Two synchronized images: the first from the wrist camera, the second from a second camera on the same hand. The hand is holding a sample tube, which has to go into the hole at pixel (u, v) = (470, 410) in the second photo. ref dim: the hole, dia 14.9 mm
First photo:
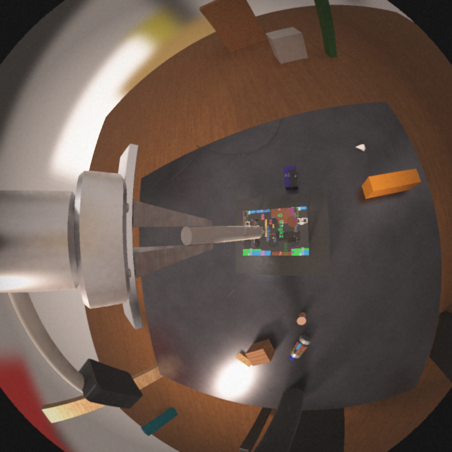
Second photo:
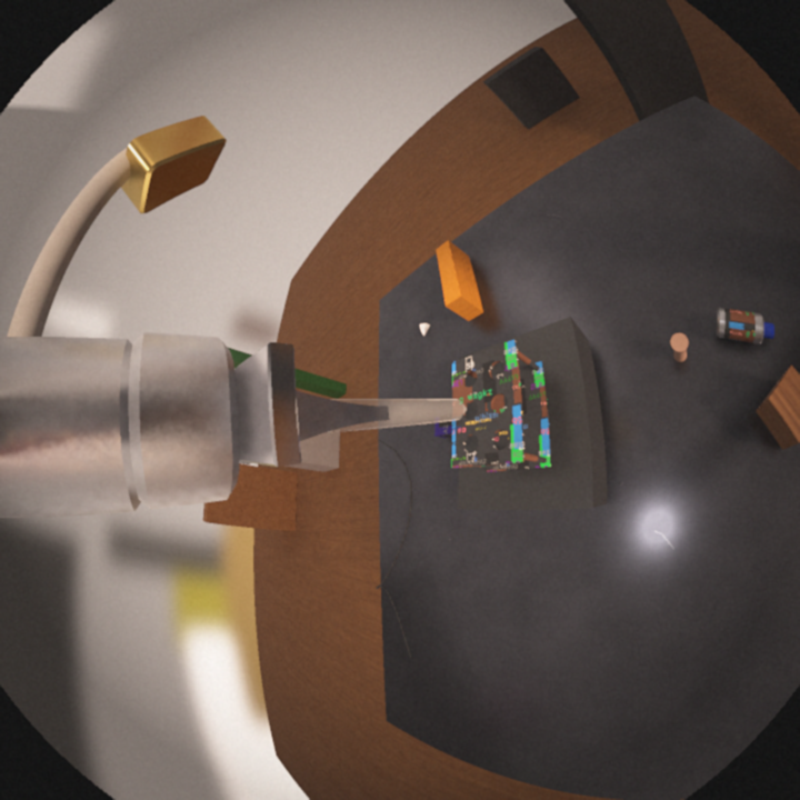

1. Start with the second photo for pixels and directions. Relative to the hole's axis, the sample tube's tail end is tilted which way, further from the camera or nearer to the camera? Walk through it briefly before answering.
Tip at [464, 409]
50 mm back along its center line: [419, 411]
If it were straight, that would be at [411, 390]
The difference has a component of 11.8 px nearer to the camera
At about 1.12 px/mm, that's 11.8 / 1.12 = 10.5 mm
Its tail end leans asin(10.5 / 50) = 12° that way, so its tip points further from the camera
Answer: Nearer
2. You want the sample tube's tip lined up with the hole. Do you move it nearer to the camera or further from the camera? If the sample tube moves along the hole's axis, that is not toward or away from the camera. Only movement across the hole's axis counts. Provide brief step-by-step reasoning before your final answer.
The second photo: tip at [464, 409], hole at [470, 410]
The first photo: tip at [263, 231], hole at [273, 222]
Let g be the gap along the axis, d the offset away from the second photo's camera, and s the offset downward in the second photo
s ≈ 0.6 mm
In the second photo it looks 4.2 mm out along the axis: 0.64 g + 0.77 d = 4.2
In the first photo it looks 16.3 mm across the axis (down is positive): -0.98 d + 0.18 s = 16.3
Solving: g = 26.4 mm, d = -16.5 mm
Answer: Further
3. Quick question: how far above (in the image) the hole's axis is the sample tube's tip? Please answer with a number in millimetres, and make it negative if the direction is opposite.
-0.6
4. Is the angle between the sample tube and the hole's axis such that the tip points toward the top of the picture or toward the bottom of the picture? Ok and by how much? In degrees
11° up
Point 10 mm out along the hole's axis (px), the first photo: [271, 221]
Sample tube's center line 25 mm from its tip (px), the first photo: [251, 232]
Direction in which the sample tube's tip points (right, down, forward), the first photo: [0.68, 0.00, 0.74]
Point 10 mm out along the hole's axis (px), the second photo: [462, 407]
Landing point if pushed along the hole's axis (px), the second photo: [485, 416]
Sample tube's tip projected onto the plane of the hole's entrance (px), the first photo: [267, 233]
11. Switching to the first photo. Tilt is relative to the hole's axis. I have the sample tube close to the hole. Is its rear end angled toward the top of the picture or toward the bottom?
Bottom
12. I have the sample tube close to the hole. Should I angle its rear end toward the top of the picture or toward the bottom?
Top
